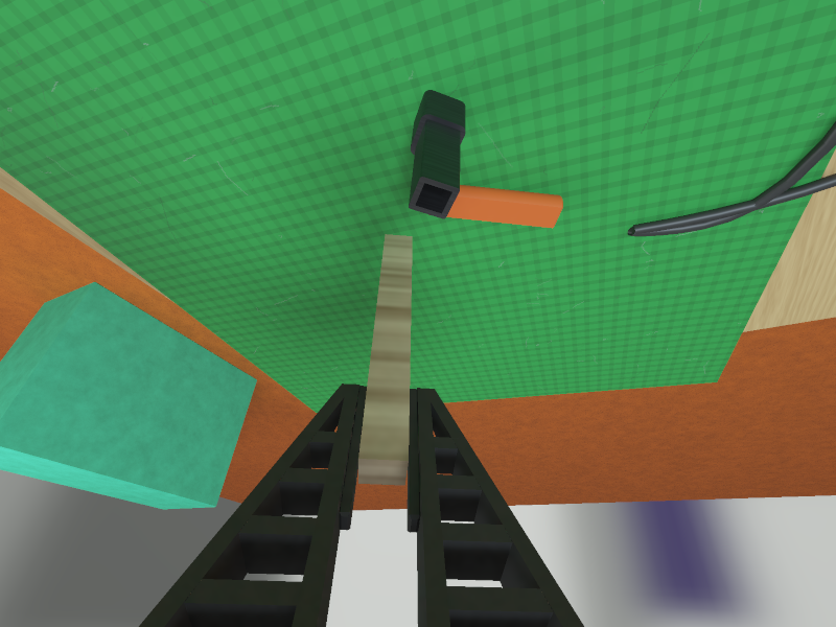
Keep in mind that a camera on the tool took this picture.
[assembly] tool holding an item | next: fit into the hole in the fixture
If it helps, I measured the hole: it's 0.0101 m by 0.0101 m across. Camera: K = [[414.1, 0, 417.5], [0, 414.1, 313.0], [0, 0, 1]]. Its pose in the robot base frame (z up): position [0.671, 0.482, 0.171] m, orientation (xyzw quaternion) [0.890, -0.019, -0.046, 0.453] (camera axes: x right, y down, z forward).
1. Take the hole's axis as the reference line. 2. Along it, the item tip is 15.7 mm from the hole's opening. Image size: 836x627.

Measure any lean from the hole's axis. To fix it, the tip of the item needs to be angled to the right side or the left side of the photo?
It needs to be angled to the right side.
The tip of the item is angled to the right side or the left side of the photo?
It is angled to the left side.
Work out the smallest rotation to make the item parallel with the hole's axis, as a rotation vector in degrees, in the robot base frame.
[14, -5, 0]
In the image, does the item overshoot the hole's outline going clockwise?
No.
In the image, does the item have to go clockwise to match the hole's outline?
Yes.
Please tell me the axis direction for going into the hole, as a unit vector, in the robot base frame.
[0.00, 0.00, -1.00]
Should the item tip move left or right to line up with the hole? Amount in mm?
10.5 mm right
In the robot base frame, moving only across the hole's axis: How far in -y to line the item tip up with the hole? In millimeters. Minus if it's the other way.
-7.6
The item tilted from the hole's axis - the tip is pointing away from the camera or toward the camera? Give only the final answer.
away
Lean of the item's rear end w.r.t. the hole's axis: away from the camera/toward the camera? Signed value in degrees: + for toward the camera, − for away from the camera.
14
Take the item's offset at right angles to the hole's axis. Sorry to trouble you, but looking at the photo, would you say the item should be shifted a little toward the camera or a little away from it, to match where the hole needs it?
toward
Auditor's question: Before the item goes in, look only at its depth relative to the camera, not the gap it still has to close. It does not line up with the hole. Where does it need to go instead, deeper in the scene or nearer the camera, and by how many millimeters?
Nearer the camera, 9.3 mm
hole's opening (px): (433, 198)
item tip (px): (398, 247)
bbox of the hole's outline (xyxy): [415, 182, 452, 213]
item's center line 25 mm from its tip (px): (395, 291)
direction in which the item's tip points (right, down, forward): [0.00, -0.65, 0.76]
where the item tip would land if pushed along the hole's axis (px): (402, 216)
